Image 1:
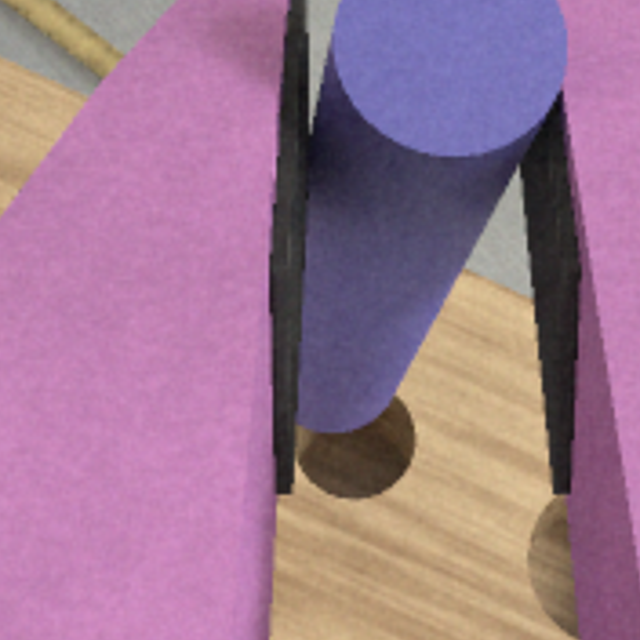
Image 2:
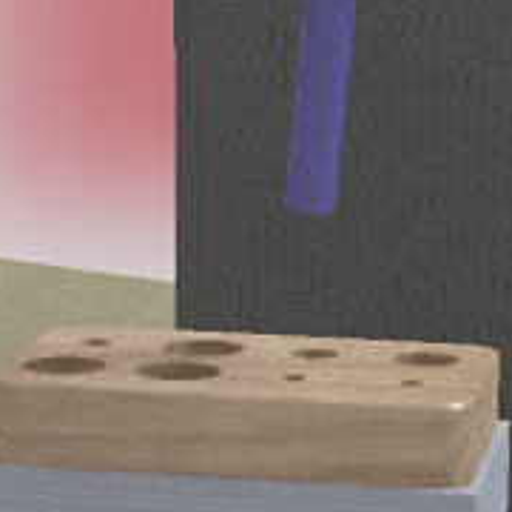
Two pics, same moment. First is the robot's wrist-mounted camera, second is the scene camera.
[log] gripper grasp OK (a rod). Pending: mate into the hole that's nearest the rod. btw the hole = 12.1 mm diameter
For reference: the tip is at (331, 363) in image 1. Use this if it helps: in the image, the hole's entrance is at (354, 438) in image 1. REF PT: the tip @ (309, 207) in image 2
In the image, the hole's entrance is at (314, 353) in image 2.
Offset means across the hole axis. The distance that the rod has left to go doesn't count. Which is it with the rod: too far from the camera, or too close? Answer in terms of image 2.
Too close to the camera, 3.4 mm.

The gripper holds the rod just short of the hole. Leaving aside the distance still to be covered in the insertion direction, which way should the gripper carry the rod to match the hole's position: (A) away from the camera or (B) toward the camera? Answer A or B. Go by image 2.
A

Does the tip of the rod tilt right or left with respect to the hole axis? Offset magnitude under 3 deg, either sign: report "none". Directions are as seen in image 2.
left

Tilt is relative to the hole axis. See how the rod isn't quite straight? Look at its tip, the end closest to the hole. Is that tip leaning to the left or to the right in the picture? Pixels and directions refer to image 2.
Left

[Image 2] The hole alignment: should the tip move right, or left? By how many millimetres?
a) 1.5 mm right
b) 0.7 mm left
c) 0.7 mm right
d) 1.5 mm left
a

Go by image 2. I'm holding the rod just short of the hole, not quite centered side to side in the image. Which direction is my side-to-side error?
Leftward.
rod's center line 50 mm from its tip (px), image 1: (385, 219)
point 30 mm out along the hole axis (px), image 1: (359, 351)
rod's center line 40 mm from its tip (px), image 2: (326, 39)
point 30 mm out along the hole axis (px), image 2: (315, 231)
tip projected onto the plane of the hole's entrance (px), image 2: (308, 356)
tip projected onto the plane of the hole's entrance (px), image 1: (329, 467)

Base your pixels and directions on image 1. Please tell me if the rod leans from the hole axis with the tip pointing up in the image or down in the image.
up

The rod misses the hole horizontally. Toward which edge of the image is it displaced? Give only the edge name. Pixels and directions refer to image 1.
left

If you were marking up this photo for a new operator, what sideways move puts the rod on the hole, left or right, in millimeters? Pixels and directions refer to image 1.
Right, 2.4 mm
